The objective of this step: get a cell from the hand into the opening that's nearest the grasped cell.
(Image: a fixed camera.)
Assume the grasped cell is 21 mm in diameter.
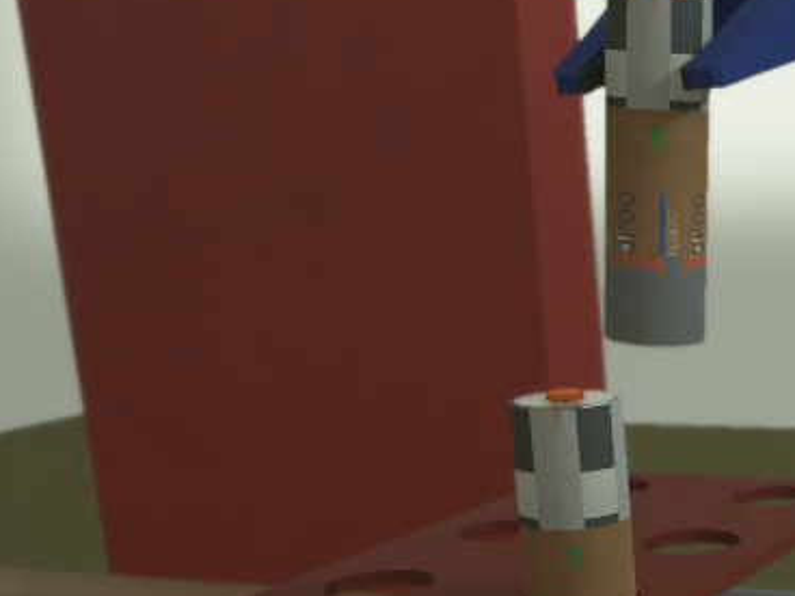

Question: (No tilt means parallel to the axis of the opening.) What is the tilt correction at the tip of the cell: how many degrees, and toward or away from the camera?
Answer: 2° toward the camera

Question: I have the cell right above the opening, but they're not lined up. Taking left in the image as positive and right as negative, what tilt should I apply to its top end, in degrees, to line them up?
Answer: 5°

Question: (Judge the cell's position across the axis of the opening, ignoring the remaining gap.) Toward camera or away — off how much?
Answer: 4.8 mm toward the camera.

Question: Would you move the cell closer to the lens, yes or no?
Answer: No

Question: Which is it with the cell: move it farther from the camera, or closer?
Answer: Move it farther from the camera, 4.8 mm.

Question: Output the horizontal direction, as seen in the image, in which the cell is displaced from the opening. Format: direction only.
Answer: left

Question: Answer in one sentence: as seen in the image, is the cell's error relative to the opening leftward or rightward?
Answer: Its error is leftward.

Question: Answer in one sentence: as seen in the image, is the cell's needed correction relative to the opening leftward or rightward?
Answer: Its needed correction is rightward.
